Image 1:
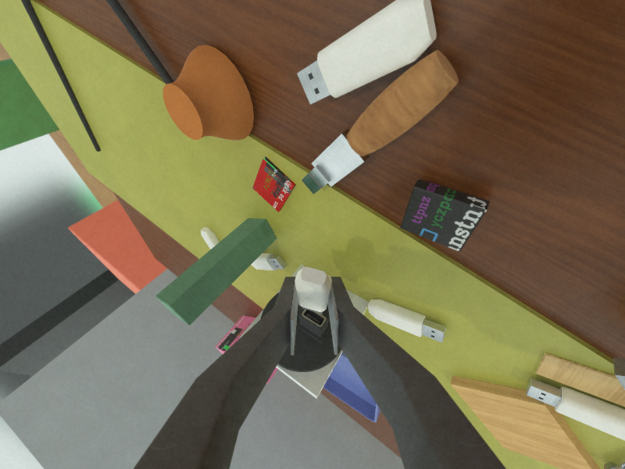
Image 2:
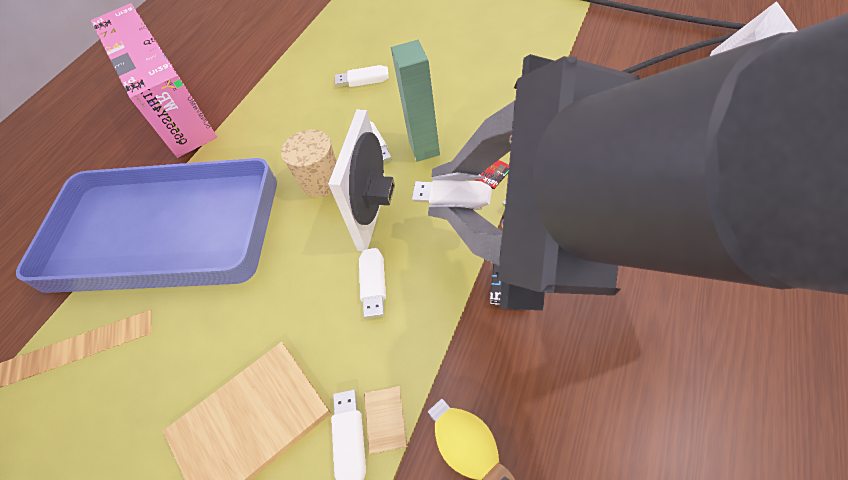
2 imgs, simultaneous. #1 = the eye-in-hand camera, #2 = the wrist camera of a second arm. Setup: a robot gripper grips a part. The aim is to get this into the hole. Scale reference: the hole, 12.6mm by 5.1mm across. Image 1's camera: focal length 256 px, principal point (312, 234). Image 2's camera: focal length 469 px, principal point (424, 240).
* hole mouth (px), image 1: (313, 316)
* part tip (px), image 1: (312, 307)
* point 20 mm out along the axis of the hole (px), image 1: (314, 301)
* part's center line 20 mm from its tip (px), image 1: (313, 296)
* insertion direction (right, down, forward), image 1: [-0.01, 0.67, 0.74]
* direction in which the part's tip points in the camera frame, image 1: [0.00, 0.52, 0.86]
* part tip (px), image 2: (414, 191)
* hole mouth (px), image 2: (391, 191)
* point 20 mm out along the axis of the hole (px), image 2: (422, 193)
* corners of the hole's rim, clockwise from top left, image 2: (392, 180), (394, 186), (389, 201), (388, 196)
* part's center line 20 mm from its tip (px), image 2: (445, 193)
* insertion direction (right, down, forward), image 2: [-0.98, -0.09, 0.20]
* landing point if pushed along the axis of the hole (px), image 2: (390, 189)
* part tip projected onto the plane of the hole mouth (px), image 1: (312, 318)

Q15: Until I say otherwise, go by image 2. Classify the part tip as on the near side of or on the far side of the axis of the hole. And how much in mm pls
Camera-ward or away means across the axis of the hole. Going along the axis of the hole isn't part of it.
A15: 1.2 mm to the near side

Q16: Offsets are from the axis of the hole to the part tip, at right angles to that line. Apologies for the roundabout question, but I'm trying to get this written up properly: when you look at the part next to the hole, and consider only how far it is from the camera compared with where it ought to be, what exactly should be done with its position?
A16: Move it farther from the camera

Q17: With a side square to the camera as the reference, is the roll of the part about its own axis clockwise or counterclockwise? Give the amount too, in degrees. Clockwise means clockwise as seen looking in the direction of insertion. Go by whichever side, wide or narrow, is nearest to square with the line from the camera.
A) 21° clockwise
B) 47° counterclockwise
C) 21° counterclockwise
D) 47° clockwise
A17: A

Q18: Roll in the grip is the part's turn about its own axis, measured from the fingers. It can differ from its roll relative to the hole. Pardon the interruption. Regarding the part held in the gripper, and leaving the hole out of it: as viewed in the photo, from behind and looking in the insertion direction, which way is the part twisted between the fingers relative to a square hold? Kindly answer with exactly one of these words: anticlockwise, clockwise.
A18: clockwise

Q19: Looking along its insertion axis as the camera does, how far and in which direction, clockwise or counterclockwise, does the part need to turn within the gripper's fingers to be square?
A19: It needs to turn 17° counterclockwise in the fingers.

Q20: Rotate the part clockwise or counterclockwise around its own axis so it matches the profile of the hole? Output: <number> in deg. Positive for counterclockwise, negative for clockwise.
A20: -17

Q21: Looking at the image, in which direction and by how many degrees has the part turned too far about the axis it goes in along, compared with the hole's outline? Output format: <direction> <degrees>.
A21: counterclockwise 17

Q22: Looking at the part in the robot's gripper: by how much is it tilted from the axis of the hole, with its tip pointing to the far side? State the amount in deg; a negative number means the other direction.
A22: 11

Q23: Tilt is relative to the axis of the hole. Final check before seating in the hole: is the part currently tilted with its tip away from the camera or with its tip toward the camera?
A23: It is tilted with its tip 11° away from the camera.

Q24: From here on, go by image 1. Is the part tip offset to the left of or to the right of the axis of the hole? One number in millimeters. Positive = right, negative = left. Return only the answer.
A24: -0.7
